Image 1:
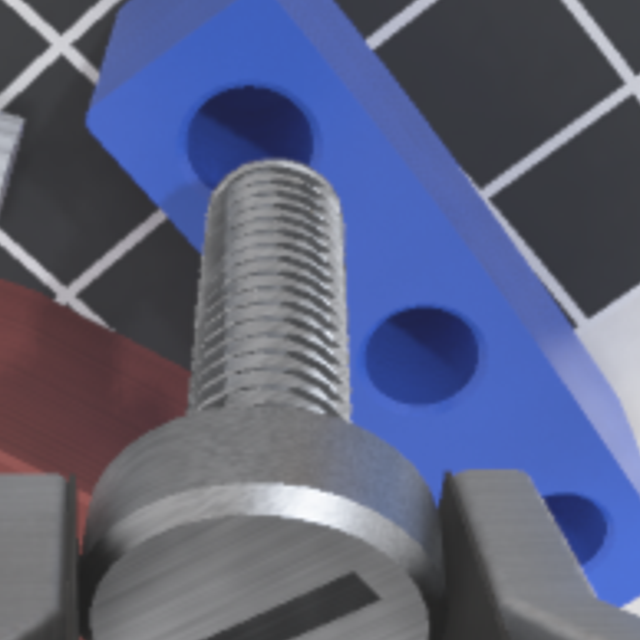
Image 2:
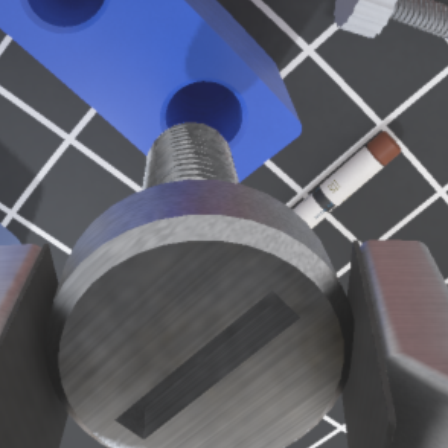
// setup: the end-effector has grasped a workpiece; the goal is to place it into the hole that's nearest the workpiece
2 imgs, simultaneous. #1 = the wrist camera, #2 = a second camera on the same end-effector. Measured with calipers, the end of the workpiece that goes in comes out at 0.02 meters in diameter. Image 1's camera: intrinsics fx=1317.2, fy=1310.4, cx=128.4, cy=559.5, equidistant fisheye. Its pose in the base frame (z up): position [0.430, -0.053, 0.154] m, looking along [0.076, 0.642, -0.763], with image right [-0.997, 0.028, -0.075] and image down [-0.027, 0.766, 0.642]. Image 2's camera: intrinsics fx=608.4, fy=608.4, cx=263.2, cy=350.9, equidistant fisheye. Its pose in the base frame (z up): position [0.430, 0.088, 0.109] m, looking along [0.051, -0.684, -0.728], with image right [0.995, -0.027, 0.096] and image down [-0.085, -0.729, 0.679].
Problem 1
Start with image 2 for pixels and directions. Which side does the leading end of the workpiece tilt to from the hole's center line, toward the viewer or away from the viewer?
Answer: away

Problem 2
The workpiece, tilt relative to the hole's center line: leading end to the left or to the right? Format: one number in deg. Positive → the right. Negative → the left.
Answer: -1

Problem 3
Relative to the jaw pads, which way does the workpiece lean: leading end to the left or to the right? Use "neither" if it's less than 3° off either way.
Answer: left
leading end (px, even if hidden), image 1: (275, 214)
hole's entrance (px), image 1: (249, 148)
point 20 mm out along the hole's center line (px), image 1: (250, 197)
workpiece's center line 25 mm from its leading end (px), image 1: (272, 314)
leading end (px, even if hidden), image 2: (189, 161)
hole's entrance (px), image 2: (204, 119)
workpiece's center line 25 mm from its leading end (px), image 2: (191, 200)
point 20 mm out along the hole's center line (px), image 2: (205, 148)
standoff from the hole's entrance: 26.2 mm
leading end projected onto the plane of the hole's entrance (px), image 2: (190, 121)
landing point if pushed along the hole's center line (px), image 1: (272, 147)

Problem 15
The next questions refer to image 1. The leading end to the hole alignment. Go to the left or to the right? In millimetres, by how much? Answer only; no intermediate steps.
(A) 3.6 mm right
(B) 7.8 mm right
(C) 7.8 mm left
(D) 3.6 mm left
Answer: D

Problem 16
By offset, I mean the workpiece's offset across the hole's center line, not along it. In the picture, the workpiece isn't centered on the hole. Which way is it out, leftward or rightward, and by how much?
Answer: Rightward, 3.6 mm
